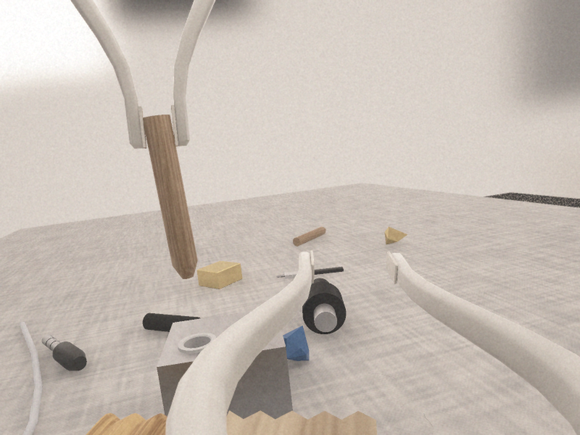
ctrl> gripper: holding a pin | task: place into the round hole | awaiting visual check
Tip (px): [187, 277]
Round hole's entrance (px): [197, 341]
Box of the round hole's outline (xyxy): [183, 335, 210, 347]
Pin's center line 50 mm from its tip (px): [163, 151]
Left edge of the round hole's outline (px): [183, 344]
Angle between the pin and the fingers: 5°
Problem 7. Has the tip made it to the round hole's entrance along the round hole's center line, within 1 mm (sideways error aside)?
No
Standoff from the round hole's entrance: 28 mm
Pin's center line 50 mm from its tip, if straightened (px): [169, 150]
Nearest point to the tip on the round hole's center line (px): [187, 275]
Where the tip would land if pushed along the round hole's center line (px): [197, 343]
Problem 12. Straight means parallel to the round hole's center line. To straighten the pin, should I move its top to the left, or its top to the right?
Top to the right
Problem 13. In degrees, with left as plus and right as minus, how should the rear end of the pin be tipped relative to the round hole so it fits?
-2°
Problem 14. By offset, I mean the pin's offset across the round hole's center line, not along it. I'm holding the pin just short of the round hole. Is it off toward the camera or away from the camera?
It's off toward the camera.
